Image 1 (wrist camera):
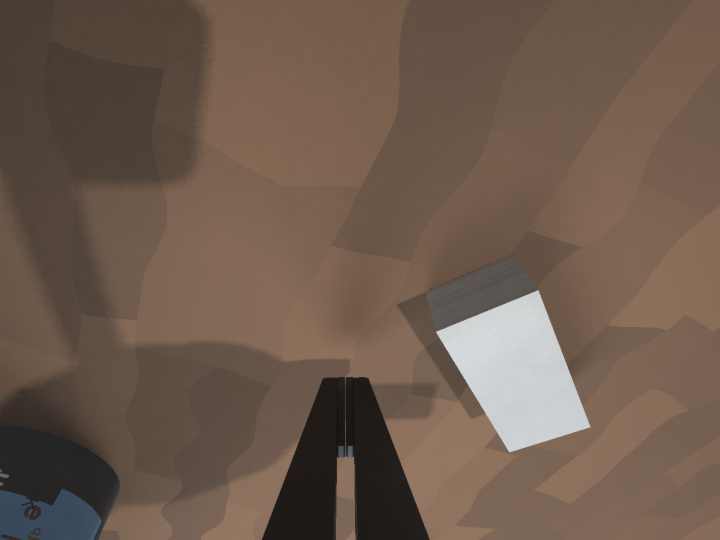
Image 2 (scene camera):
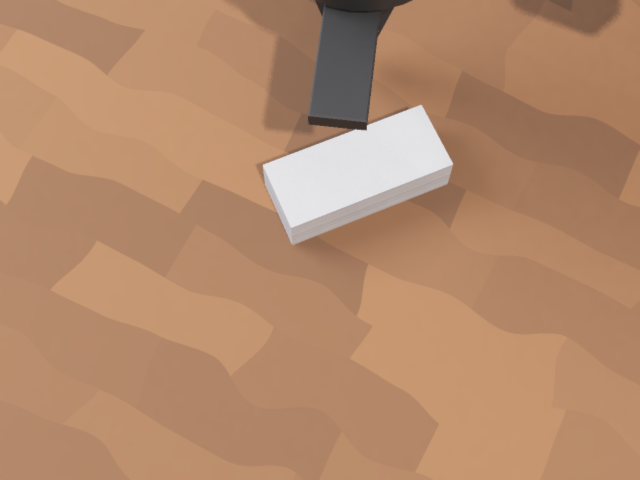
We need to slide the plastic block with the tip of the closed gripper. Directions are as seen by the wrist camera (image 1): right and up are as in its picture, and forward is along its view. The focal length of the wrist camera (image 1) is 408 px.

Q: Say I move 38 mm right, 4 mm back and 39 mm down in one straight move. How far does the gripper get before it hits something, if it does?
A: All the way

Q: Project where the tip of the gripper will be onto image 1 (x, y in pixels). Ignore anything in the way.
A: (476, 522)

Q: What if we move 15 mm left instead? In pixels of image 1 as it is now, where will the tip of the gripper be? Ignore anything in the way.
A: (295, 382)

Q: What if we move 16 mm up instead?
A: (345, 328)

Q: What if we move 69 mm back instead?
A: (326, 531)
